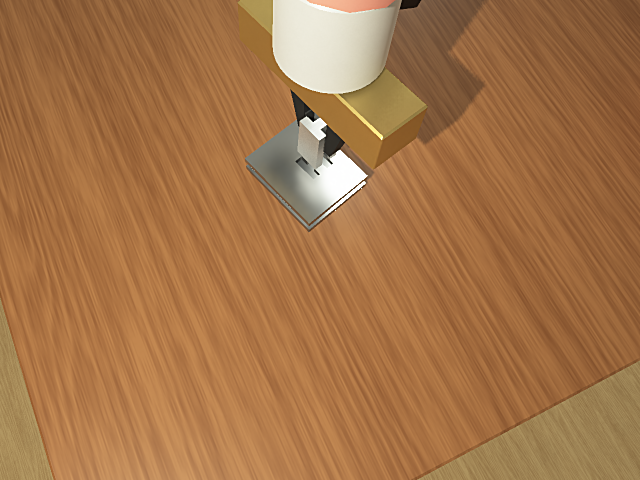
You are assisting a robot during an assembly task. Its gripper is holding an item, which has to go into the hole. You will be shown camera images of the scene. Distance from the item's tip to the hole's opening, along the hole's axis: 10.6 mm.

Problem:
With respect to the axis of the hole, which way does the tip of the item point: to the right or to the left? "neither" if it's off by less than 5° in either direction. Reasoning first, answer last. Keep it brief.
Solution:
Tip at [316, 153]
30 mm back along its center line: [319, 130]
If it were straight, that would be at [317, 131]
The difference has a component of 1.9 px to the right
At about 1.36 px/mm, that's 1.9 / 1.36 = 1.4 mm
Its back end leans asin(1.4 / 30) = 3° that way, so its tip points to the left
Answer: neither
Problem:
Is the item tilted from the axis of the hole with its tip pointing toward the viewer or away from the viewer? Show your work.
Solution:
Tip at [316, 153]
30 mm back along its center line: [319, 130]
If it were straight, that would be at [317, 131]
The difference has a component of 1.7 px away from the viewer
At about 1.16 px/mm, that's 1.7 / 1.16 = 1.5 mm
Its back end leans asin(1.5 / 30) = 3° that way, so its tip points toward the viewer
Answer: Toward
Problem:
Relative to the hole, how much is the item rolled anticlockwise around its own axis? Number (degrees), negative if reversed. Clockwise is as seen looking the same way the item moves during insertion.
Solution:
-1
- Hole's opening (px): [314, 162]
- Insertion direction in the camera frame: [-0.03, 0.39, 0.92]
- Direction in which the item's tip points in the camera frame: [-0.08, 0.43, 0.90]
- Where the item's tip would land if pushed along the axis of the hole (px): [316, 159]
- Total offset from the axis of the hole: 2.7 mm
